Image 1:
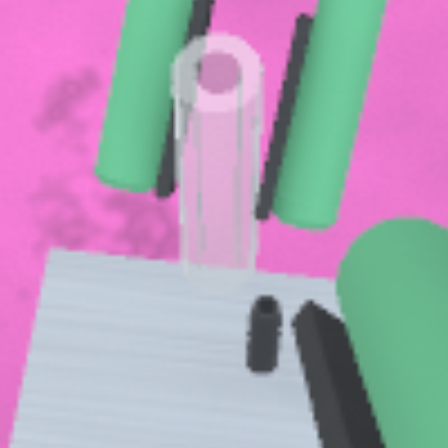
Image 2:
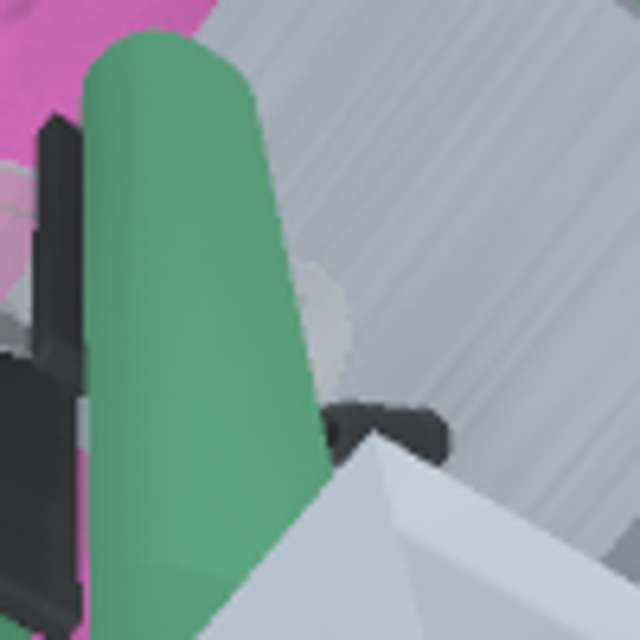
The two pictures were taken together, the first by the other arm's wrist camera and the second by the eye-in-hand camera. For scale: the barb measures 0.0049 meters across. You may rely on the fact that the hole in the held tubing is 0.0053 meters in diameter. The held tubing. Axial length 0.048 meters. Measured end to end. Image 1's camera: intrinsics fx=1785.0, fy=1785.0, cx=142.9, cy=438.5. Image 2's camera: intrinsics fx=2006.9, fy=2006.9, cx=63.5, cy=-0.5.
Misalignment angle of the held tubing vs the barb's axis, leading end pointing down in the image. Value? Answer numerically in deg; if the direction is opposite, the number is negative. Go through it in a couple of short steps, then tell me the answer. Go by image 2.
Leading end at (290, 337)
20 mm back along its center line: (89, 280)
If it were straight, that would be at (114, 312)
The difference has a component of 30.0 px up in the image
At about 17.8 px/mm, that's 30.0 / 17.8 = 1.7 mm
Its tail end leans asin(1.7 / 20) = 5° that way, so its leading end points down in the image
Answer: 5
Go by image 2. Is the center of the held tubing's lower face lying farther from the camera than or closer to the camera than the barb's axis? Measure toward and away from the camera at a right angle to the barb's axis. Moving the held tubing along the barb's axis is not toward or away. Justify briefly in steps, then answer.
Image 2: leading end at (290, 337), barb at (325, 434)
Image 1: leading end at (219, 261), barb at (266, 306)
Let g be the gap along the axis, d the offset away from image 2's camera, and s the offset downward in image 2
s ≈ -6.0 mm
In image 2 it looks 2.4 mm out along the axis: 0.48 g + 0.88 d + 0.04 s = 2.4
In image 1 it looks 5.6 mm out along the axis: 0.53 g - 0.7 d + 0.48 s = 5.6
Solving: g = 11.6 mm, d = -3.3 mm
Answer: closer
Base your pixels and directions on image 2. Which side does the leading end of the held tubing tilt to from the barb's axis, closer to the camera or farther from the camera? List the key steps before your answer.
If it were straight, the held tubing would be seen about 30° from end-on
It's seen about 36° from end-on
Its tail end leans 36 - 30 = 6° farther from the camera, so its leading end points closer to the camera
Answer: closer
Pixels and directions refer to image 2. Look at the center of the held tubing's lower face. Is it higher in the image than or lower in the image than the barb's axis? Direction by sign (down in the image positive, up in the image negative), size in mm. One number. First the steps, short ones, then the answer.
Leading end at (290, 337), barb at (325, 434)
Gap along the axis ≈ 11.7 mm
Pushed straight on, it lands at (374, 349)
Its miss has a component of 88.9 px up in the image
Scale that way ≈ 14.73 px/mm
Offset = 88.9 / 14.73 = 6.0 mm
Answer: -6.0
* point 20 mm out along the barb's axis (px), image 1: (273, 226)
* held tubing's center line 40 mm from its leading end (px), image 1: (218, 108)
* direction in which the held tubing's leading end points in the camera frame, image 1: [0.04, 0.34, 0.94]
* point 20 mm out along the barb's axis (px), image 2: (168, 423)
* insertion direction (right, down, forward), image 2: [0.58, 0.20, 0.79]
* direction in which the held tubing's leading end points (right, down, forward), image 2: [0.65, 0.28, 0.70]
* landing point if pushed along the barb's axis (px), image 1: (217, 306)
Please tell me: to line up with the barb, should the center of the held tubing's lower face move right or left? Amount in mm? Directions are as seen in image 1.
right, 6.9 mm
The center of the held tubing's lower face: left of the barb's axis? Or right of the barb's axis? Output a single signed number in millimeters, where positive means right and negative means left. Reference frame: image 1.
-6.9
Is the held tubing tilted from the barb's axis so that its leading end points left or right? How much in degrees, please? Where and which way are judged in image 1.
right, 1°
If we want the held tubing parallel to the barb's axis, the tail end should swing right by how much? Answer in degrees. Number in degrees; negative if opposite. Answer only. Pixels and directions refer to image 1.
1
